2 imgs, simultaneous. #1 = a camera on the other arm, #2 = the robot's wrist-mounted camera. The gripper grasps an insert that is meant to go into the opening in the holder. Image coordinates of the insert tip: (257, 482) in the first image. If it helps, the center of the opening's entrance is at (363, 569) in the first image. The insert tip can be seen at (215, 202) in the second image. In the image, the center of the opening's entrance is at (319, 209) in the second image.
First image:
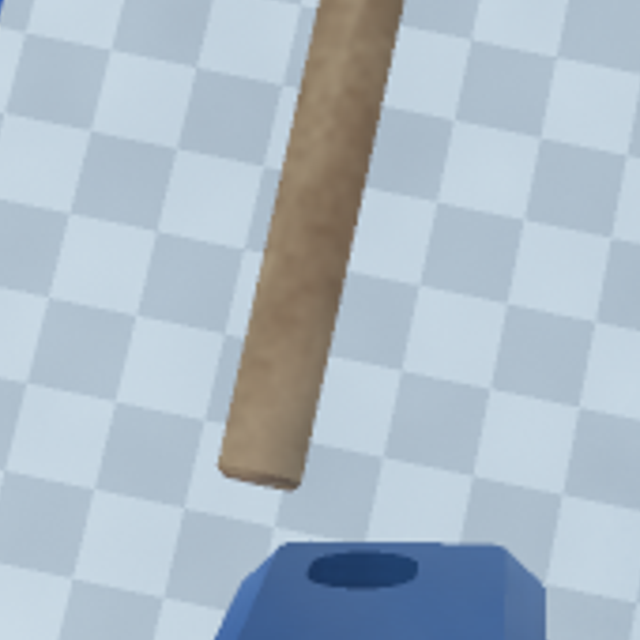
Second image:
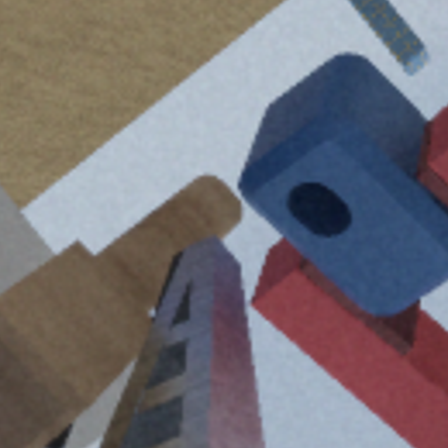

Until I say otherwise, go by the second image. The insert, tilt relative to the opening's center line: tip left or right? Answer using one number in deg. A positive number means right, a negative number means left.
+8.7

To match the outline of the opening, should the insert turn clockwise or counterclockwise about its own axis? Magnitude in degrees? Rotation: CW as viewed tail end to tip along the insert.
clockwise, 3.8 degrees

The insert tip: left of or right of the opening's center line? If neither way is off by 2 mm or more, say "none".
left

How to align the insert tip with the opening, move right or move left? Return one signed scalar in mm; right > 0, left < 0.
+13

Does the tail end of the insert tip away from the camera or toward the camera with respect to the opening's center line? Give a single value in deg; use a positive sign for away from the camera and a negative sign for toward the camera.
-18.3

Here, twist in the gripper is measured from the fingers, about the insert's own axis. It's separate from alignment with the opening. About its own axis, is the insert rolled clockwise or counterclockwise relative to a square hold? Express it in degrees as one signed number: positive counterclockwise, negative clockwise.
+15.0
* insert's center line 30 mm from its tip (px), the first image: (351, 48)
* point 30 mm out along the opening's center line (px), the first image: (362, 81)
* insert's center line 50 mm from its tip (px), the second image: (53, 344)
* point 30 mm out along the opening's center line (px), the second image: (277, 367)
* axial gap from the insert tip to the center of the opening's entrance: 3 mm
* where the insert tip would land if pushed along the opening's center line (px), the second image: (221, 188)
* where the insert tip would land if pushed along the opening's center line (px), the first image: (258, 529)

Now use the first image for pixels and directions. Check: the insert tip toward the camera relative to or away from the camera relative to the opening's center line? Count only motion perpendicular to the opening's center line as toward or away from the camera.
away
